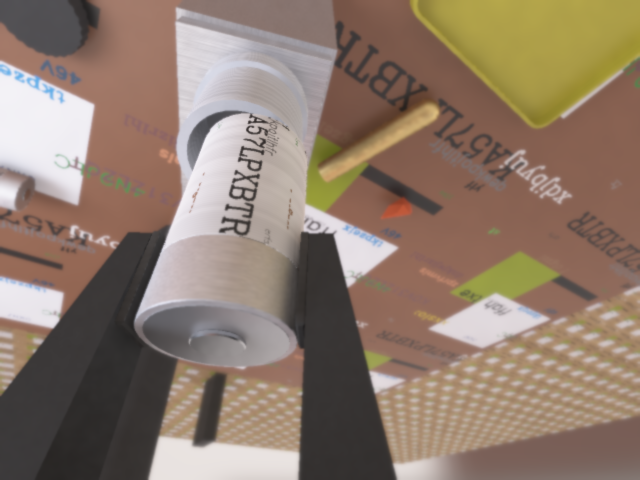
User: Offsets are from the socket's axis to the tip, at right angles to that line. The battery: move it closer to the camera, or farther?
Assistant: Farther

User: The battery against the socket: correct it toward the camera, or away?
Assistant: away

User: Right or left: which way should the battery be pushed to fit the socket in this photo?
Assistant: It should be pushed to the left.

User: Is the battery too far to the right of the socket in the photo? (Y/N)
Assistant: Y

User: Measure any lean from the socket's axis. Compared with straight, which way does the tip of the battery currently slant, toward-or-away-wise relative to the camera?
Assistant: Toward the camera

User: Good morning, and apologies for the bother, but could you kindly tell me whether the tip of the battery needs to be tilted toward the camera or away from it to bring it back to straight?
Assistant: Away
